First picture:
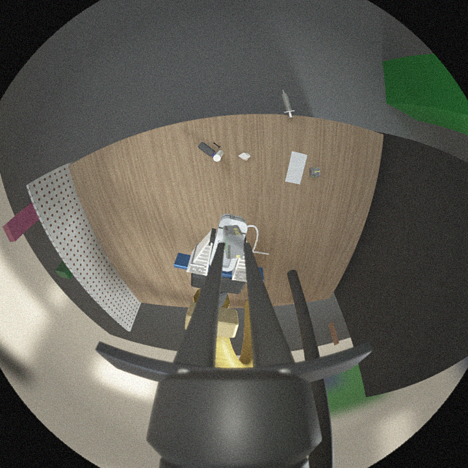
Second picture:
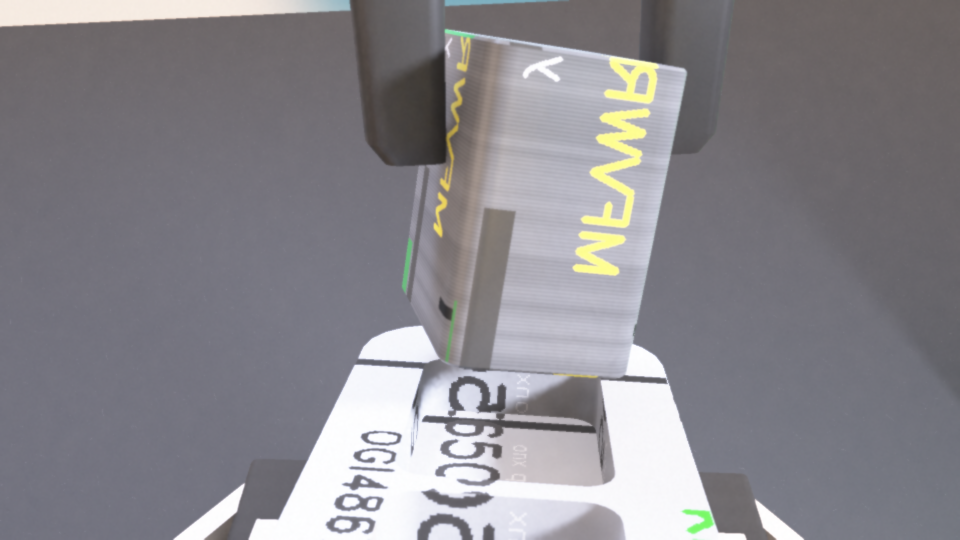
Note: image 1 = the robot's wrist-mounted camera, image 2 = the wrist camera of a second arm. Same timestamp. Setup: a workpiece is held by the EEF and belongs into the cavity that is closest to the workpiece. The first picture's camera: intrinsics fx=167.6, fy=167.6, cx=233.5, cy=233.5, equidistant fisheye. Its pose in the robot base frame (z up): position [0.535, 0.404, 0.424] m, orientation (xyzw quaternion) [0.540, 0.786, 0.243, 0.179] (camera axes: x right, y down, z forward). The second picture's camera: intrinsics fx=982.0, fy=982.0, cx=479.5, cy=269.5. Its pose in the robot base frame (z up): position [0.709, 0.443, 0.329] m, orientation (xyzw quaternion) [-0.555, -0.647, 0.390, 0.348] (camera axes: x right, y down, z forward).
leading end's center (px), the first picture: [230, 235]
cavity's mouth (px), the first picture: [230, 238]
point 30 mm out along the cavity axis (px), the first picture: [230, 253]
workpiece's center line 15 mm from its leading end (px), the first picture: [233, 242]
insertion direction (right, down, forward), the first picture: [-0.05, -0.42, 0.91]
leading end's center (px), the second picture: [504, 327]
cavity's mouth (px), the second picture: [508, 413]
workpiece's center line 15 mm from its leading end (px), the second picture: [531, 166]
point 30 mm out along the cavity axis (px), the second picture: [528, 62]
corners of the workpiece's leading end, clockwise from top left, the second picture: [398, 283], [551, 297], [634, 381], [441, 368]
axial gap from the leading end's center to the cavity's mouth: 0.0057 m
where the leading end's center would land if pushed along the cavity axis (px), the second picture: [501, 385]
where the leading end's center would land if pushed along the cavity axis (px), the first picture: [230, 233]
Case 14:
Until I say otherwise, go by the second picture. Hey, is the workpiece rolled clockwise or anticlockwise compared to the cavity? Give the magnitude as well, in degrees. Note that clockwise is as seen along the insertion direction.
anticlockwise, 16°
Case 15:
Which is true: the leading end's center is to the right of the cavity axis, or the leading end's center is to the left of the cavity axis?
left
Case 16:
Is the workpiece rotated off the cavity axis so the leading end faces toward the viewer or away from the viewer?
toward
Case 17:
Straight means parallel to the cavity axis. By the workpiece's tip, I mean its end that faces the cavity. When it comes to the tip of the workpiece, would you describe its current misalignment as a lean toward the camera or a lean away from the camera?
Toward
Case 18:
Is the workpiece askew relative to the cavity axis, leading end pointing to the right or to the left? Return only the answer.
left
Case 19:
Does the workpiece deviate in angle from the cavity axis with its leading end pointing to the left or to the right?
left
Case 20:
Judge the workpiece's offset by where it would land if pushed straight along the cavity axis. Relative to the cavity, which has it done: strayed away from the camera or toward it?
away
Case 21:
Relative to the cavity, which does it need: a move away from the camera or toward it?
toward
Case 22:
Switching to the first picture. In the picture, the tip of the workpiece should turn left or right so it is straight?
right
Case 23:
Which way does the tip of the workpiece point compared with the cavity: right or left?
Left
